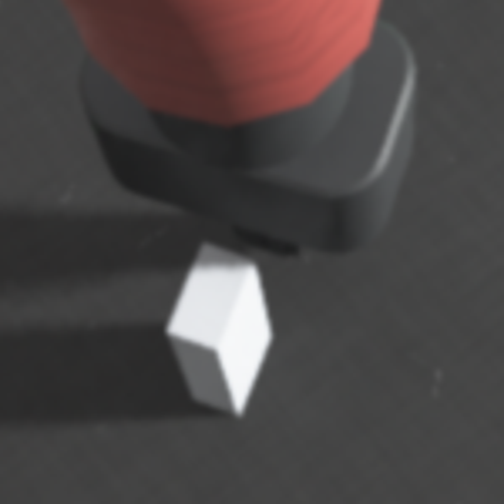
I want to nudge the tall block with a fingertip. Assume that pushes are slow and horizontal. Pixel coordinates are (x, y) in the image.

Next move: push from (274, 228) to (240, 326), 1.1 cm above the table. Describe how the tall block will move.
It slides along with almost no turn.
